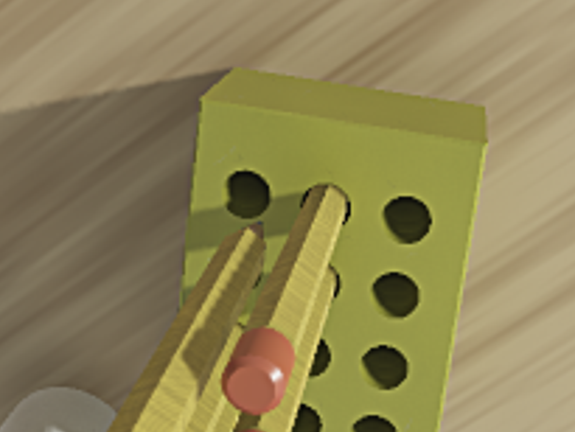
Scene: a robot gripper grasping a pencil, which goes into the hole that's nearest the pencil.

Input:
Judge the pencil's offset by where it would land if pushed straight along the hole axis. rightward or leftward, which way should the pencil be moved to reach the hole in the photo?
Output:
leftward
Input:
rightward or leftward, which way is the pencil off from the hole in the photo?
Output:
rightward
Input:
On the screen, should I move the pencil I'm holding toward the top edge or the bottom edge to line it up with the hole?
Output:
top
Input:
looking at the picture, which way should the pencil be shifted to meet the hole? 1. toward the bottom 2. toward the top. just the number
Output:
2
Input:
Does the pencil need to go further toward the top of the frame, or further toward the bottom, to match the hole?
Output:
Further toward the top
